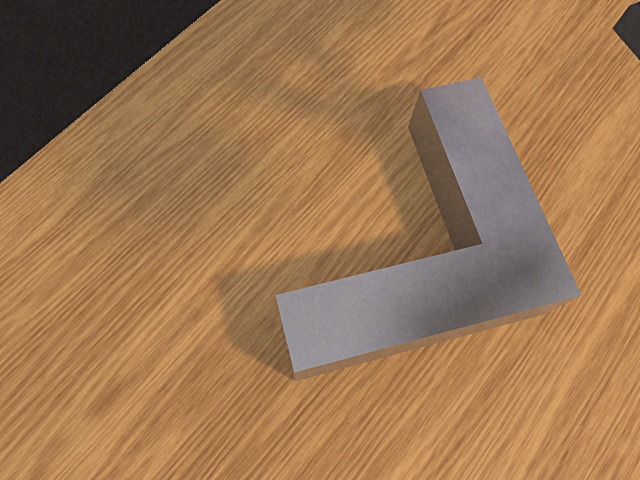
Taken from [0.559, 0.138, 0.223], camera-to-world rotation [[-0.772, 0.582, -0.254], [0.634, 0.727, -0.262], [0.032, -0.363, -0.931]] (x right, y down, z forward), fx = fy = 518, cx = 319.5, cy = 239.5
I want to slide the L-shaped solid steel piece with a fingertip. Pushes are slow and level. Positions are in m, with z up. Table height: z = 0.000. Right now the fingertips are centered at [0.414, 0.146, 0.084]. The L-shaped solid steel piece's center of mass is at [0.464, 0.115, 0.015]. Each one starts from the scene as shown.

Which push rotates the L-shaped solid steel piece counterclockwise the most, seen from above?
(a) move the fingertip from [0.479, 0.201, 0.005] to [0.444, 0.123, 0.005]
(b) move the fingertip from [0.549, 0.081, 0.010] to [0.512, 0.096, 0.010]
(a)

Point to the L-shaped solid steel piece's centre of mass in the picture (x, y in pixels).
[442, 248]
